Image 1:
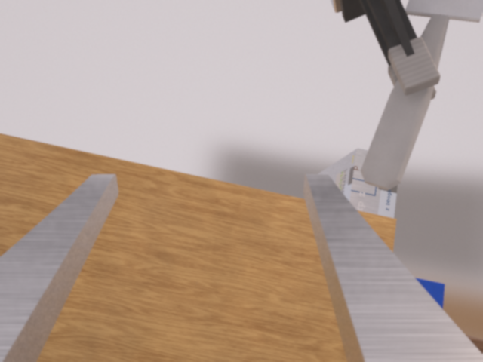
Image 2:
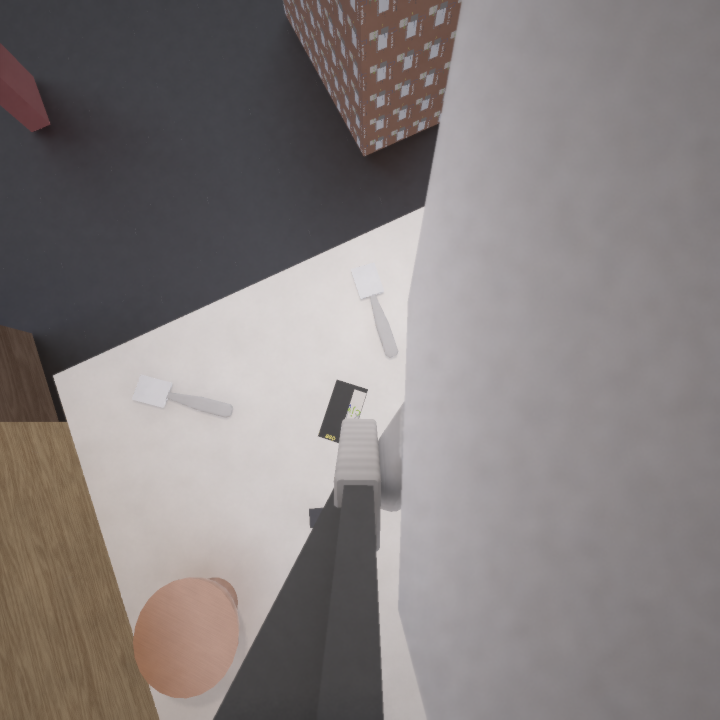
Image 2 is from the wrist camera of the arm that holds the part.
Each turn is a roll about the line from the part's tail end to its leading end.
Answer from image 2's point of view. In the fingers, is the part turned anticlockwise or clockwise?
Clockwise
